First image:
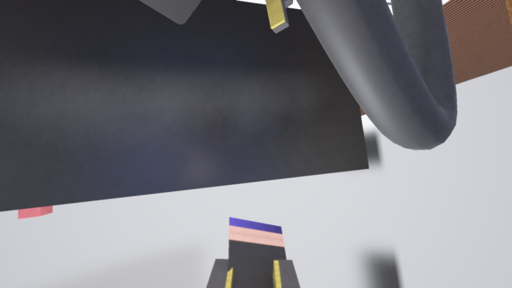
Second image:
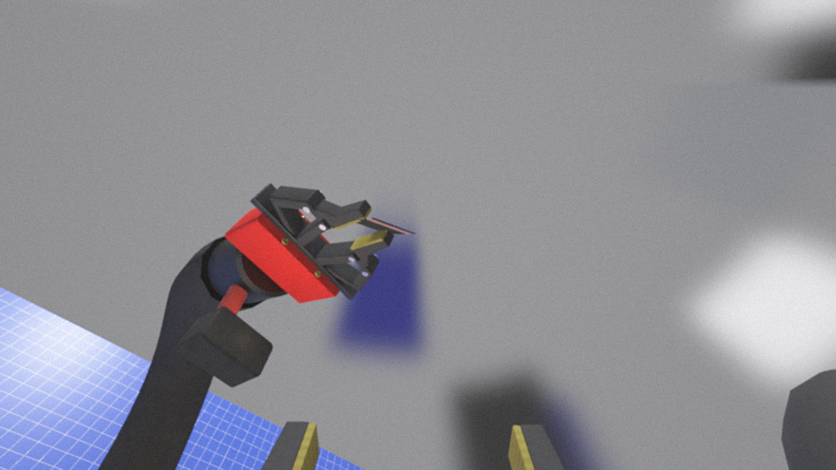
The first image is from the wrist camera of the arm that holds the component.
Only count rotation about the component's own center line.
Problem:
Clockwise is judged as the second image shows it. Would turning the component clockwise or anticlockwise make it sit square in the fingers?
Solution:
Clockwise
